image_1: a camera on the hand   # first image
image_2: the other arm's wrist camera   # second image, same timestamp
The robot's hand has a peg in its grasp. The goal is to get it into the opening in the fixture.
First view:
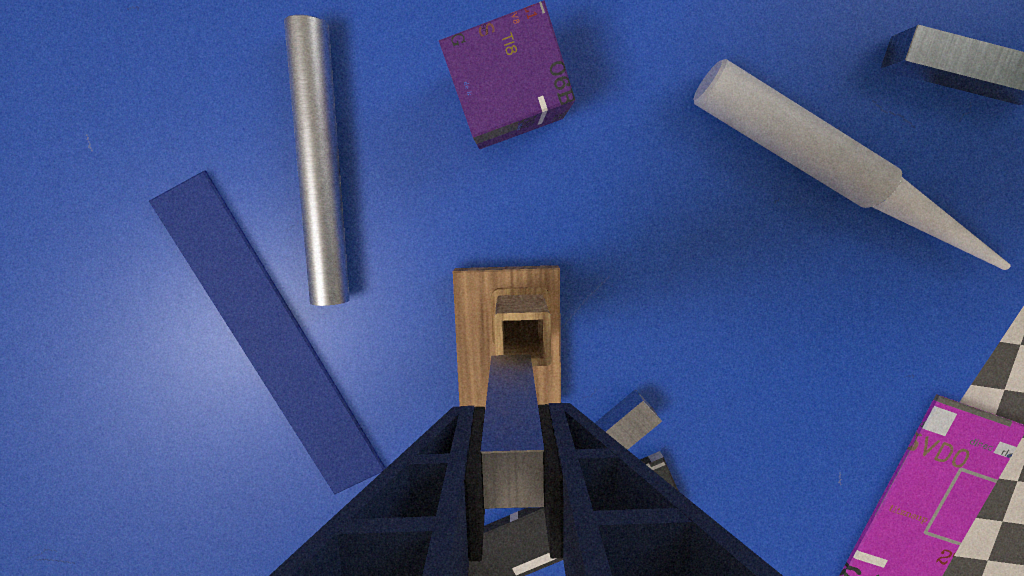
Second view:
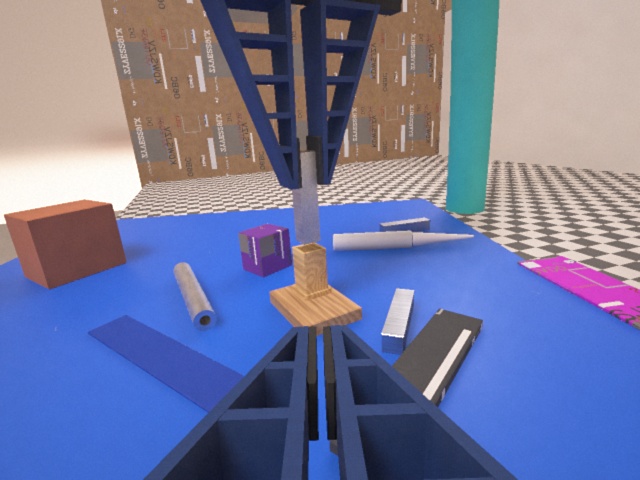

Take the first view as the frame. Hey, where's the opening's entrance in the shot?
[523, 339]
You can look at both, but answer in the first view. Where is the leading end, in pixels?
[511, 373]
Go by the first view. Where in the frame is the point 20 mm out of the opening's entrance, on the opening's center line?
[525, 364]
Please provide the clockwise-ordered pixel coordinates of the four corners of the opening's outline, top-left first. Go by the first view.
[502, 321], [542, 319], [543, 358], [503, 359]
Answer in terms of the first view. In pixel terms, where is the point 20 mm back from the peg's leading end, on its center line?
[512, 404]
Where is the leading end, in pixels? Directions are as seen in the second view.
[308, 240]
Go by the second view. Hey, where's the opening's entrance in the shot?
[308, 247]
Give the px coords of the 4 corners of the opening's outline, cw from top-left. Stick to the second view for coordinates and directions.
[296, 247], [312, 243], [321, 248], [304, 252]
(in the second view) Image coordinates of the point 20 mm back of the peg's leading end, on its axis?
[305, 206]
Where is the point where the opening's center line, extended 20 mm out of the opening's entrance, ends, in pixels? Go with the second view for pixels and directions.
[306, 215]
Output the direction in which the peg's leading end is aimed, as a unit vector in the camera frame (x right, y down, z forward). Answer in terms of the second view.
[0.06, 0.95, 0.31]
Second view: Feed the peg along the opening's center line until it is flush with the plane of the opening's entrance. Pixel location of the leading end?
[309, 252]
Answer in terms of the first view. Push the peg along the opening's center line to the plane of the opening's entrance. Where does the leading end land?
[511, 364]
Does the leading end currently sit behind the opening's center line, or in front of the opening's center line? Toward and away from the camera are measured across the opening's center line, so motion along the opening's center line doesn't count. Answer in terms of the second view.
in front
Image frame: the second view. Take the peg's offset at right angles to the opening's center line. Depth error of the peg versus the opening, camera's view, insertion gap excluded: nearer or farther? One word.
nearer
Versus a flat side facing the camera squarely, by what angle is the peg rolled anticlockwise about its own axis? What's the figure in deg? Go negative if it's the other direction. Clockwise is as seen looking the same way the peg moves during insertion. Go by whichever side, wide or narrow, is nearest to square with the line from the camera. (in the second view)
26
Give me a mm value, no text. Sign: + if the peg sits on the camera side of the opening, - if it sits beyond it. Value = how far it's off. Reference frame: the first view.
-6.9
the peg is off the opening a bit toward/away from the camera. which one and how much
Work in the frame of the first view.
away, 6.9 mm
